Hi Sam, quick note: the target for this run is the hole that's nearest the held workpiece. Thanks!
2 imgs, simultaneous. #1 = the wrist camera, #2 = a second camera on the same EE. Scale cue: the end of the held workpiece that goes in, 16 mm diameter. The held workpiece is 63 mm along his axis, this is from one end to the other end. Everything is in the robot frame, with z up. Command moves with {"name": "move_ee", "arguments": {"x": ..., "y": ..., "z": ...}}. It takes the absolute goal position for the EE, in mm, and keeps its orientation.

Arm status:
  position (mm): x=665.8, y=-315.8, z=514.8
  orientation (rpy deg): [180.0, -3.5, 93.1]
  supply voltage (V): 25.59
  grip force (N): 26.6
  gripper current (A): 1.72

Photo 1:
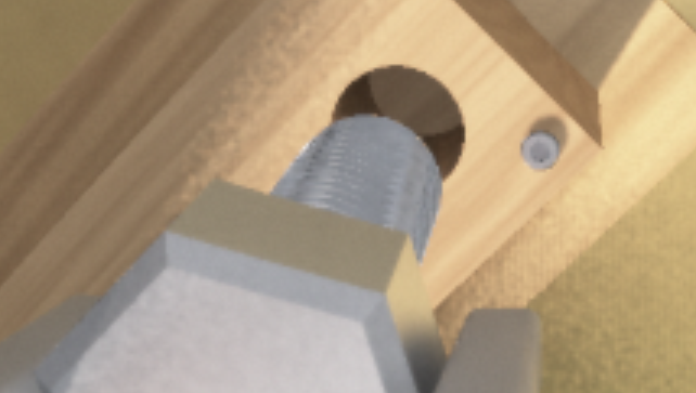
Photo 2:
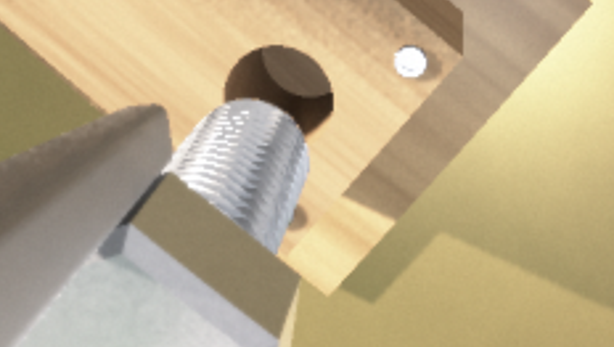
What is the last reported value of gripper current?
1.72 A
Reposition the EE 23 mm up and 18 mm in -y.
{"name": "move_ee", "arguments": {"x": 665.8, "y": -333.8, "z": 537.8}}
